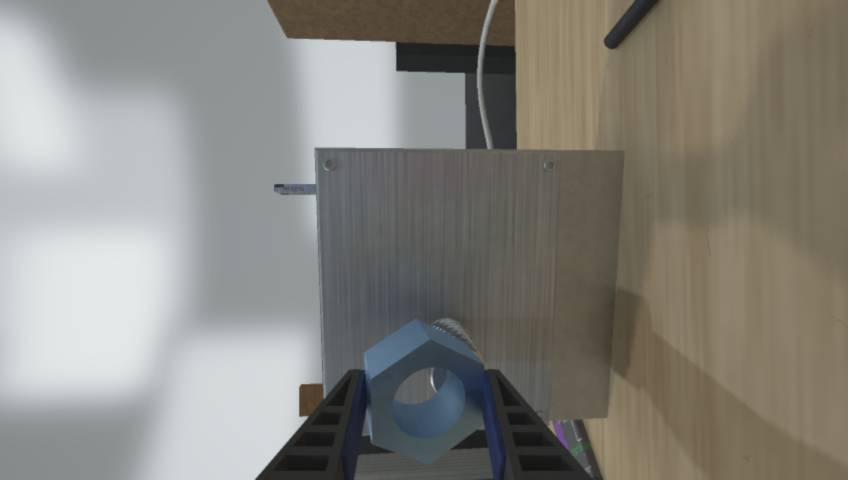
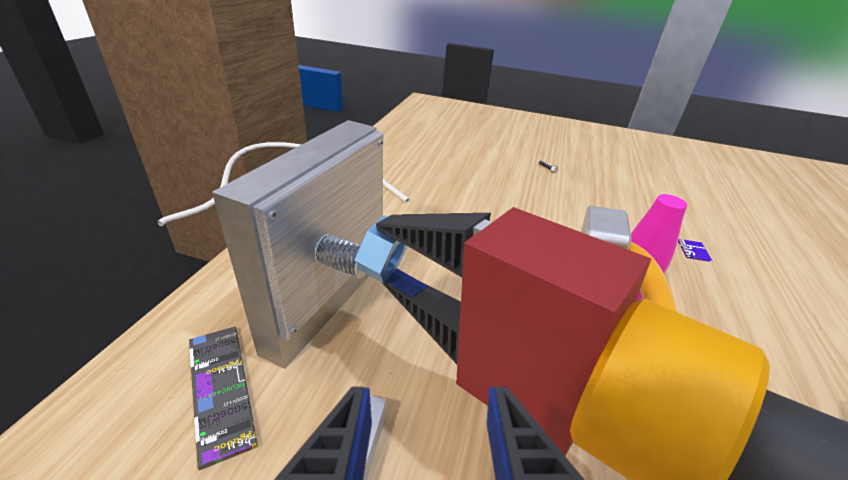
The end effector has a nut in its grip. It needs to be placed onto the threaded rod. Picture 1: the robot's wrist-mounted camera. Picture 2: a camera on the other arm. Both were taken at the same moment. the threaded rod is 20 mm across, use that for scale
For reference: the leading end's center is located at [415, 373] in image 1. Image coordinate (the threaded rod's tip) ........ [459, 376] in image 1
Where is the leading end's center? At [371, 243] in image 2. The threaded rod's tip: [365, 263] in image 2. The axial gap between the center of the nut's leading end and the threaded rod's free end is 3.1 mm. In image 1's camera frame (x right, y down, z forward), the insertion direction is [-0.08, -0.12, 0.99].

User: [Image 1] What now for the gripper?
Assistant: Tilt the nut's rear end 10 degrees left and 3 degrees closer to the camera, pivoting on its leading end. Move the nut 13.7 mm right and 6.3 mm farther from the camera. Then guide it straight on.
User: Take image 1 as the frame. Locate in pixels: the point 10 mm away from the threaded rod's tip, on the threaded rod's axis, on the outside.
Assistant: [465, 392]
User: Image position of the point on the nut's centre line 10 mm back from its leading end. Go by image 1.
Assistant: [423, 390]
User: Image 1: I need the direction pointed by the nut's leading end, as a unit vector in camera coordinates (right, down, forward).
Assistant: [-0.25, -0.13, 0.96]
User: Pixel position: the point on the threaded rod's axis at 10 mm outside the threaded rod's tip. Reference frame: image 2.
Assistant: [379, 268]
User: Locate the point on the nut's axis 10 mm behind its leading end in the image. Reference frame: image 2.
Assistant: [385, 250]
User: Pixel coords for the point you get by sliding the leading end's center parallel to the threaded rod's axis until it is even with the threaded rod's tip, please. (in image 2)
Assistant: [367, 241]
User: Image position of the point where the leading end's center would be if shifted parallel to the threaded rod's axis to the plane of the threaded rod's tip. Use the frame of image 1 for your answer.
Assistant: [414, 369]
